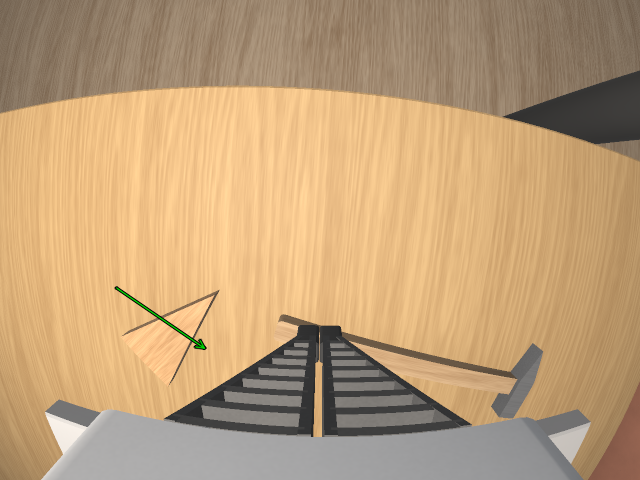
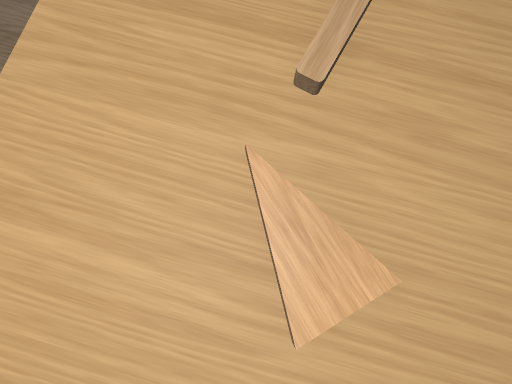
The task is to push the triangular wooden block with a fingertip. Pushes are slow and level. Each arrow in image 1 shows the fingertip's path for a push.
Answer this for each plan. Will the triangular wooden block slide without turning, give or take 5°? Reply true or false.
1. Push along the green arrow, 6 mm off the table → false
